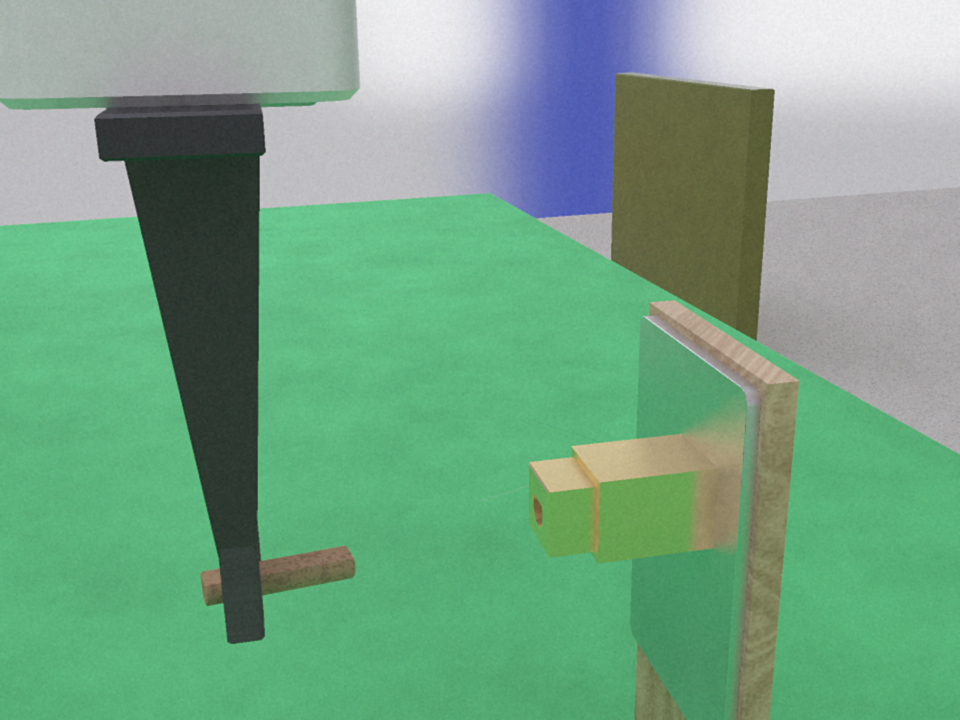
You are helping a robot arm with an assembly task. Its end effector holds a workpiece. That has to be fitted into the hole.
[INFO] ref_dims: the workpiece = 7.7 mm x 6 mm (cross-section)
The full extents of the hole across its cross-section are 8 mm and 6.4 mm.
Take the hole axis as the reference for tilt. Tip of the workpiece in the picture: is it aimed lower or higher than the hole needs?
higher

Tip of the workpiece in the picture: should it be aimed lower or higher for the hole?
lower

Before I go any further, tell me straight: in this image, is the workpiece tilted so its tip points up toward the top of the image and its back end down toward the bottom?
Yes

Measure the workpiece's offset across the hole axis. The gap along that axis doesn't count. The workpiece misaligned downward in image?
Yes

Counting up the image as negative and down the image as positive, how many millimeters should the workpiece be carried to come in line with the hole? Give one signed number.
-6 mm

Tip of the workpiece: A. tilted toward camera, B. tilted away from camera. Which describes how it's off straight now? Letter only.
B

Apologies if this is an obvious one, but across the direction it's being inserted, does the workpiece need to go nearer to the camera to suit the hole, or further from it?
further
